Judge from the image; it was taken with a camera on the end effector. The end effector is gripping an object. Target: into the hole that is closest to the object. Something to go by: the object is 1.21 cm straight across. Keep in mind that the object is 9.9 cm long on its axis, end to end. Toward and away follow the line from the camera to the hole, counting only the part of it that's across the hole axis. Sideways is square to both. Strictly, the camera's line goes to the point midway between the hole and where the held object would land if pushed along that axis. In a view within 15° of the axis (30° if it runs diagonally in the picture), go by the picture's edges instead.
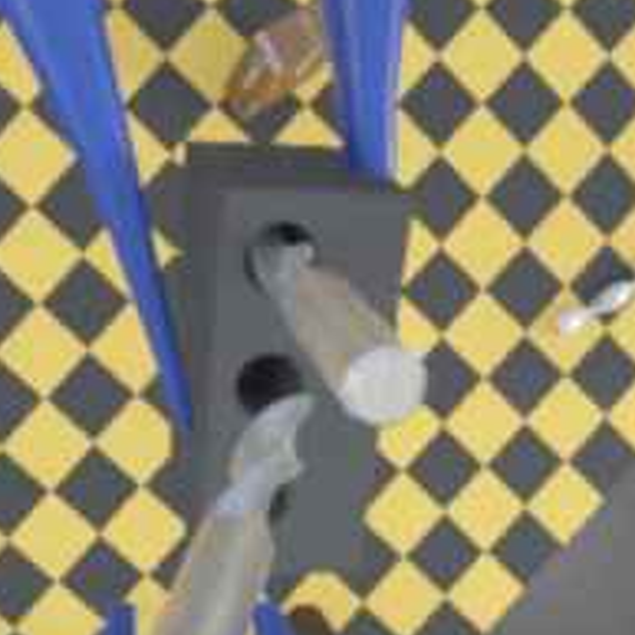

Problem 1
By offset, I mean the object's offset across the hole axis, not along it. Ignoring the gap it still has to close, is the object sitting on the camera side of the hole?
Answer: Yes
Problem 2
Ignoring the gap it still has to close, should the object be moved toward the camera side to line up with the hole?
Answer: No
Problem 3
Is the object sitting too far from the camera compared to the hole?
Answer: No
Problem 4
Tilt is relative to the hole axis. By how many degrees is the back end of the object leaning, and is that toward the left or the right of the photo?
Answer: 18°, toward the left.
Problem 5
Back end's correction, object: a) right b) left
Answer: a
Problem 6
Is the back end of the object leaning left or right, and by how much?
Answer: Left, 18°
